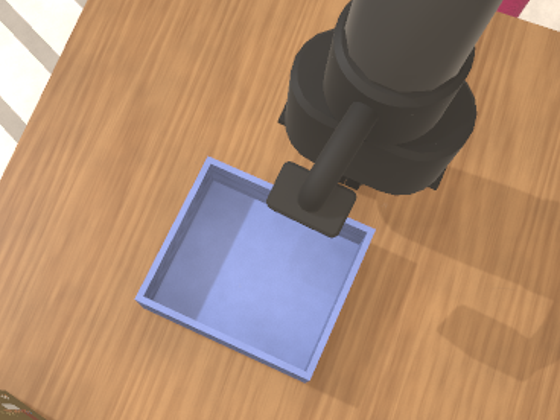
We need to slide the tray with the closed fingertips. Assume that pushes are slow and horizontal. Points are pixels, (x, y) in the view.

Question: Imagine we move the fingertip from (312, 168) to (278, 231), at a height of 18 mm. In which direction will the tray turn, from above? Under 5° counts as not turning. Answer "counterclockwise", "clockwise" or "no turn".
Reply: no turn

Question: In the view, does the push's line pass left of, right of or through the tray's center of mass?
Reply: Through it

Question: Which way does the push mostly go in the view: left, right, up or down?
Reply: down
